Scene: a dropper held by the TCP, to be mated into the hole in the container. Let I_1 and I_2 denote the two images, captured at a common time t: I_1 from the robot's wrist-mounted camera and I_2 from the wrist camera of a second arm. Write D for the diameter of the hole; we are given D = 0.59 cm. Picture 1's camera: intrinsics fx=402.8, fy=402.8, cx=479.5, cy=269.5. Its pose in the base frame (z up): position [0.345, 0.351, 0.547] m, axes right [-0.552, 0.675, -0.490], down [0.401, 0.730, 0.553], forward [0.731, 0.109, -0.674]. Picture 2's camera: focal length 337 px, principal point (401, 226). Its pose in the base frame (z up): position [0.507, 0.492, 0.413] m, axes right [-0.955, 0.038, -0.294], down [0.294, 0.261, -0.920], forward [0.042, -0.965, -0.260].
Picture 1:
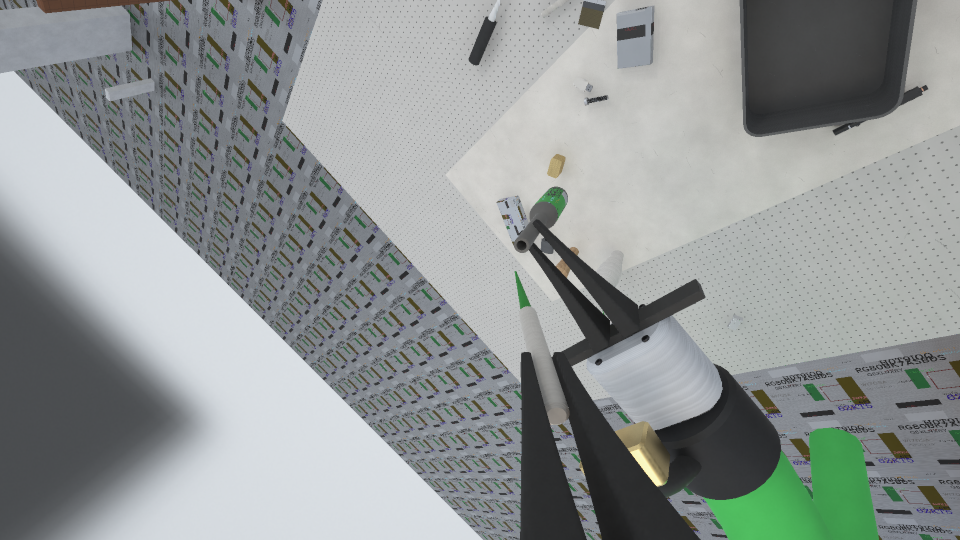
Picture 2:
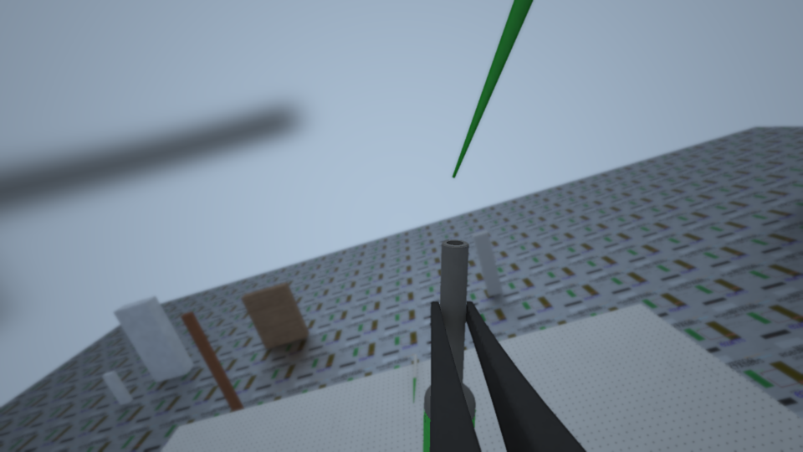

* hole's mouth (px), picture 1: (521, 245)
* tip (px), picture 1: (515, 271)
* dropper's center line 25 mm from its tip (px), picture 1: (520, 288)
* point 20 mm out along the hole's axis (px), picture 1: (512, 257)
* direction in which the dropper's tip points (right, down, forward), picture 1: [-0.01, -0.31, 0.95]
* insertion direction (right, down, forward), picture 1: [0.33, -0.38, 0.86]
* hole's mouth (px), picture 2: (455, 242)
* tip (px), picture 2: (453, 177)
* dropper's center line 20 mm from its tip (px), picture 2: (478, 113)
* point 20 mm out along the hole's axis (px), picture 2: (457, 184)
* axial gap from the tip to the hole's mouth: 0.0229 m
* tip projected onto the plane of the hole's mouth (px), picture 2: (451, 248)
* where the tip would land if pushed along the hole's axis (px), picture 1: (525, 256)
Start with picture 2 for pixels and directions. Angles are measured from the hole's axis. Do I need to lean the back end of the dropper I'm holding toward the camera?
No.
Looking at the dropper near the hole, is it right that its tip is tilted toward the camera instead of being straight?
No
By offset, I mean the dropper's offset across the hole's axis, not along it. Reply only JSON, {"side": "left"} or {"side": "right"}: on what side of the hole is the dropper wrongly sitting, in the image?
{"side": "left"}
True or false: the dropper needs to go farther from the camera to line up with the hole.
True
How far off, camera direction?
6.9 mm too close to the camera.
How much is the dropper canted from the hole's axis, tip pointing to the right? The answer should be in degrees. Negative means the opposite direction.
-20
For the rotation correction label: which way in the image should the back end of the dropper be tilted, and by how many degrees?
Left, 20°
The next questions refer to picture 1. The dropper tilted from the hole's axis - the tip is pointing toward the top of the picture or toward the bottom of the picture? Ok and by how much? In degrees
6° down
